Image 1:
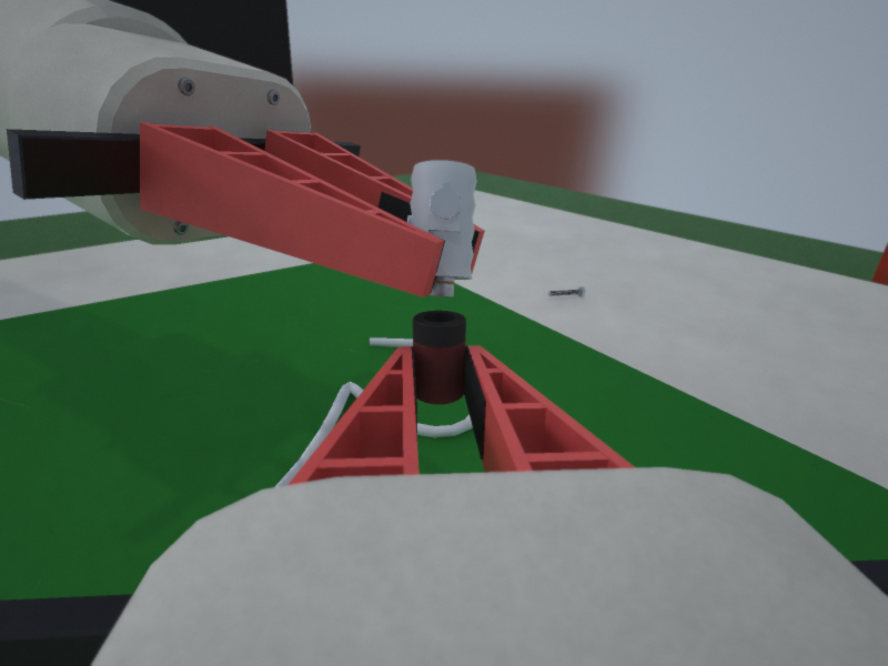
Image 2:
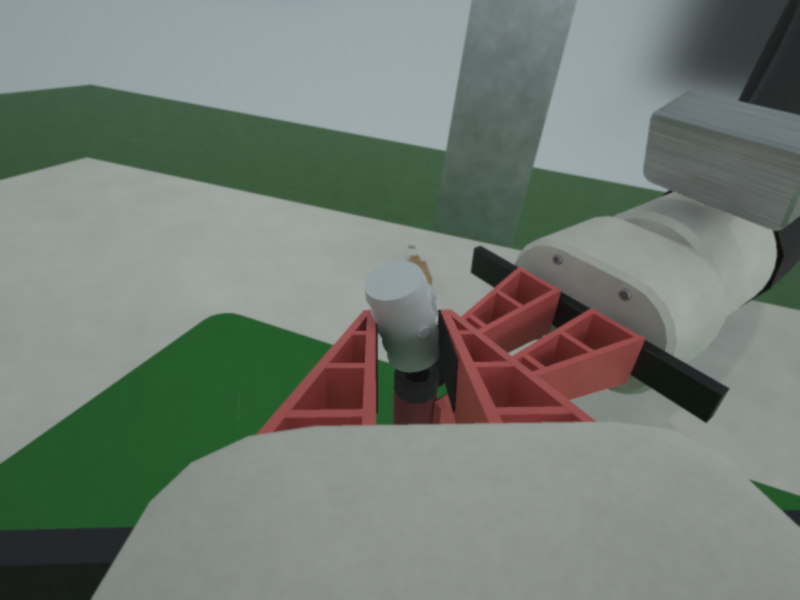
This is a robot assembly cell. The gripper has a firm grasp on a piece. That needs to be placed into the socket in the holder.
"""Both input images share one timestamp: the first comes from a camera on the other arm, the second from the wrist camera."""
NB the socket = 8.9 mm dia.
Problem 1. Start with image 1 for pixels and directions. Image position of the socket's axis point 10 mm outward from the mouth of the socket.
(439, 283)

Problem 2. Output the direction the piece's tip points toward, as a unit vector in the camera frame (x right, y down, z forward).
[-0.04, 1.00, 0.05]

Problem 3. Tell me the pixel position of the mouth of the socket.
(439, 317)

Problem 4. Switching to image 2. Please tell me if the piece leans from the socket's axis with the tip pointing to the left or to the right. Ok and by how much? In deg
Right, 14°

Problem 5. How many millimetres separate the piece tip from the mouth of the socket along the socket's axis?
6.2 mm

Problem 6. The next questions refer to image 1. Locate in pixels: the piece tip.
(438, 296)

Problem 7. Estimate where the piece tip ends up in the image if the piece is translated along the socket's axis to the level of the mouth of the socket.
(438, 317)

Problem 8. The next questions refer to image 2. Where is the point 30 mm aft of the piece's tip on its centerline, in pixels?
(397, 294)

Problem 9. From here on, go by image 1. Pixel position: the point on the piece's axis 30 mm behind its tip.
(443, 188)

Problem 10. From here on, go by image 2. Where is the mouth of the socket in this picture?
(416, 373)

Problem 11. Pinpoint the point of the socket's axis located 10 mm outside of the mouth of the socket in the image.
(418, 350)

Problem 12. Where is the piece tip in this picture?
(417, 360)

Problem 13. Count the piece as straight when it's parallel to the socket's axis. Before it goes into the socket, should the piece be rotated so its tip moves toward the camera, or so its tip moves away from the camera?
It should be rotated so its tip moves toward the camera.

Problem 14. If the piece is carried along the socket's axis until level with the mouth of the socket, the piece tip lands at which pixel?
(416, 373)

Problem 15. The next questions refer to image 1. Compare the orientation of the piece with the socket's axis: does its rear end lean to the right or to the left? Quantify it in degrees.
Right, 2°

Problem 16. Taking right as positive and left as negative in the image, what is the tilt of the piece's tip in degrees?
-2°
